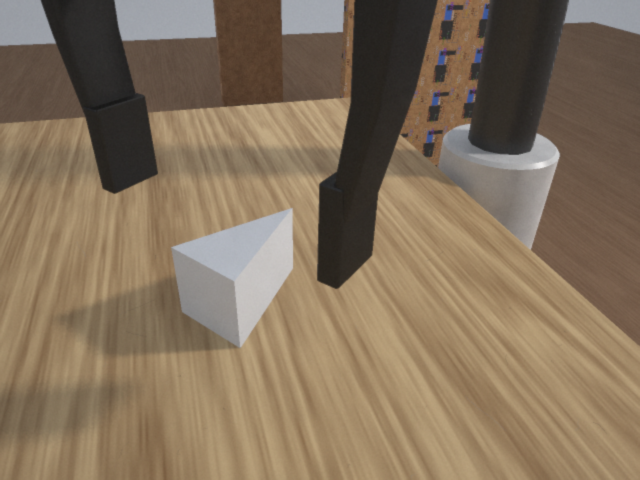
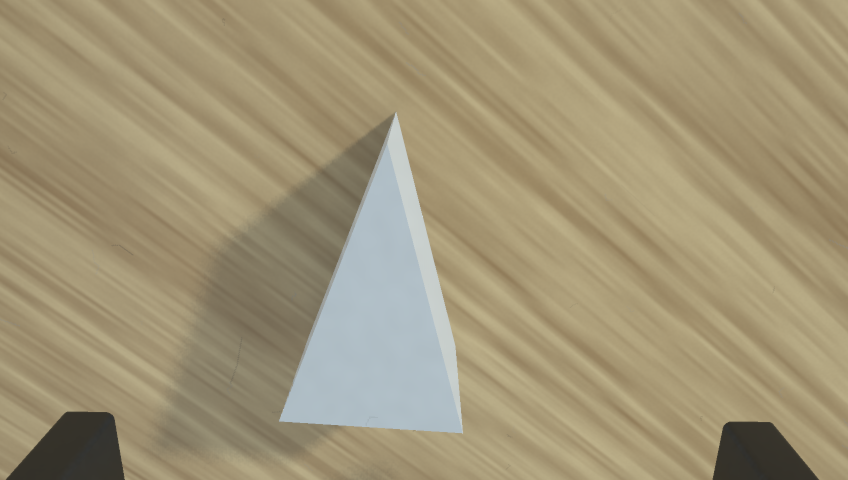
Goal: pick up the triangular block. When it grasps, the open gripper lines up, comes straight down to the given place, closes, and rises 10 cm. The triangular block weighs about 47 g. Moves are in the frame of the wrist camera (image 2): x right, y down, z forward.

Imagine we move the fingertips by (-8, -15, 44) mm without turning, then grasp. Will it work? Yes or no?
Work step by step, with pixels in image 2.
Open fingertips: (173, 349) and (604, 356)
Their height above the table: 17 mm
Way in: clear.
The fingers overlap it by 23 mm from their tips.
Width at the pads: 40 mm
Once gripped, the pads press on it head-on.
Weight: about 47 g
Center of mass: (381, 302), 16 mm horizontally from the middle of where it's gripped
The pads can hold that.
Answer: Yes

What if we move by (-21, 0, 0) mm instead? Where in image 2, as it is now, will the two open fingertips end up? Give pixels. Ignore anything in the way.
(13, 470) and (600, 479)

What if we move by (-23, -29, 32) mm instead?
(89, 300) and (554, 307)
